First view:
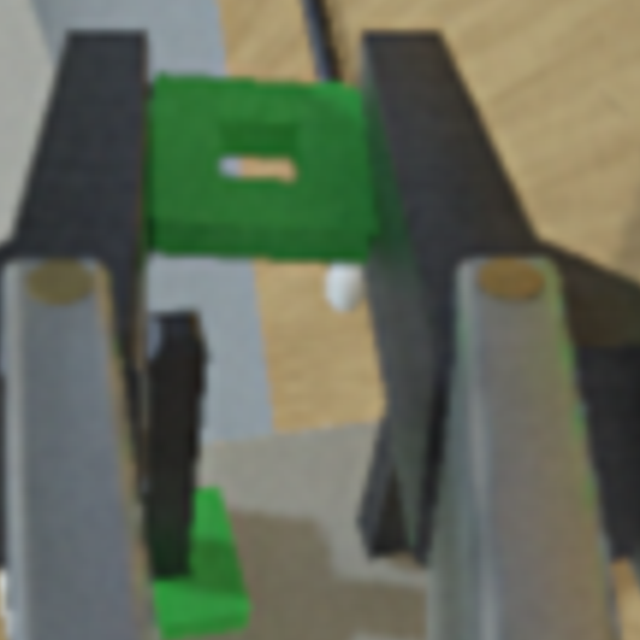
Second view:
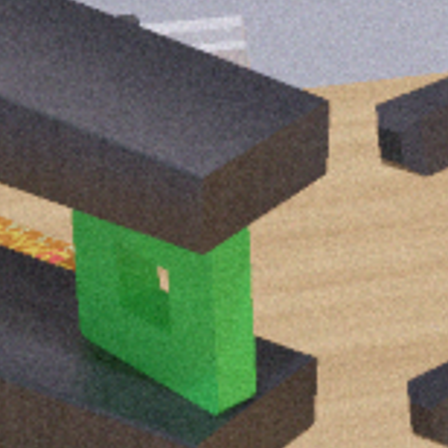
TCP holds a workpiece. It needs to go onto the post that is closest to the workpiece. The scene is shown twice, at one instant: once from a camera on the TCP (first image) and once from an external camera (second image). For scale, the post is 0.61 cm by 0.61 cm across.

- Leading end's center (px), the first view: (254, 186)
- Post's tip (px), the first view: (174, 324)
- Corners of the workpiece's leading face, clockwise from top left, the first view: (149, 109), (351, 122), (368, 270), (146, 258)
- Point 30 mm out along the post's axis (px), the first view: (188, 105)
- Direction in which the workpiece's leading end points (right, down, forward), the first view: [-0.09, 0.73, 0.68]
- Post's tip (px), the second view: (389, 145)
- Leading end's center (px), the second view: (183, 269)
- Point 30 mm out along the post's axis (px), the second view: (138, 247)
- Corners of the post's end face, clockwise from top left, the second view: (376, 126), (399, 133), (403, 165), (380, 158)
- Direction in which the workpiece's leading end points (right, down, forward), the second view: [0.59, -0.40, 0.70]
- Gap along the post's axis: 22.8 mm
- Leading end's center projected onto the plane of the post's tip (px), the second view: (369, 191)
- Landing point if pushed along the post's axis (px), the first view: (236, 346)
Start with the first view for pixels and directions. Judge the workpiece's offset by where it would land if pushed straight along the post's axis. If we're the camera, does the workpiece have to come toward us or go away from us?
away from us
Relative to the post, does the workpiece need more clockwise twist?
No.
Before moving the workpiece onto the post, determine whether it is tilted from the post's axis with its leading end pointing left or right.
Left
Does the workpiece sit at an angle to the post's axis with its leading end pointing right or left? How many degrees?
3° left
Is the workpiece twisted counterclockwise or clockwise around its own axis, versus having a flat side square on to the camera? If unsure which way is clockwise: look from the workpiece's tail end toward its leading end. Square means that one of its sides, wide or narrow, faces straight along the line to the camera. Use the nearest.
Counterclockwise
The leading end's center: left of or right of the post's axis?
Right
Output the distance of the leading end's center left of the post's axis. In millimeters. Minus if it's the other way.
-6.3
